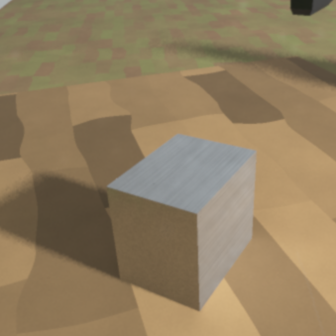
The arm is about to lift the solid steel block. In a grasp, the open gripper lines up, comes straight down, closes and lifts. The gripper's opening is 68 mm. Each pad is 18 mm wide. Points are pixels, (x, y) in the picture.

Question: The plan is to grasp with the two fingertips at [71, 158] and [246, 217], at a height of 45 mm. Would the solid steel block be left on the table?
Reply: Yes.
